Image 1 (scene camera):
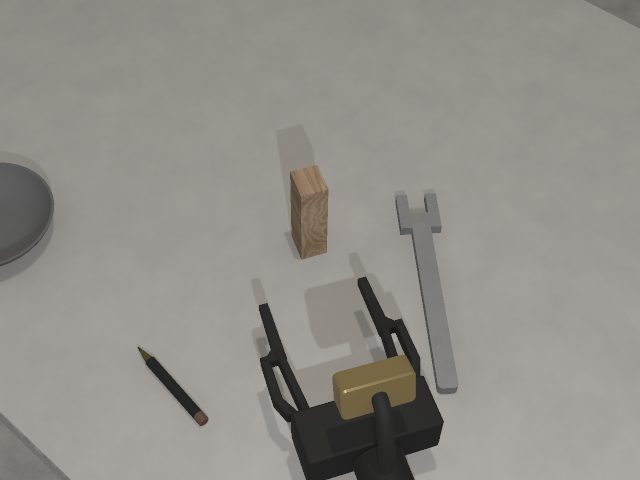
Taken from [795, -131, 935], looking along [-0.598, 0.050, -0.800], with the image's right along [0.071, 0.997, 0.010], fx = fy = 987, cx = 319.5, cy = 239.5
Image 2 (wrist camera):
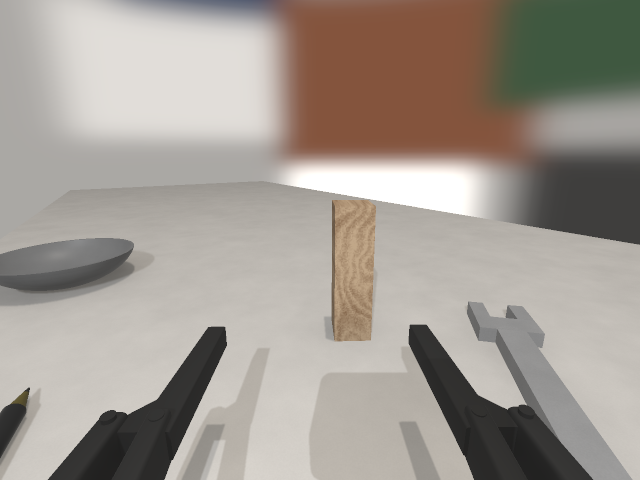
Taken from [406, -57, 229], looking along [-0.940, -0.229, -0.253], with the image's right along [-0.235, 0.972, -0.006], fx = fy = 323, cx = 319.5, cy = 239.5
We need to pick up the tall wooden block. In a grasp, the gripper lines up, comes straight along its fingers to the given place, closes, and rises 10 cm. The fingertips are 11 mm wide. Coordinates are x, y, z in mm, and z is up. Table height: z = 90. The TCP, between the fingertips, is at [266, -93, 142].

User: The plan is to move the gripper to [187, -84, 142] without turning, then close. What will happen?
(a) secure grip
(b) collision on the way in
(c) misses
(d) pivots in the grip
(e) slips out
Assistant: c
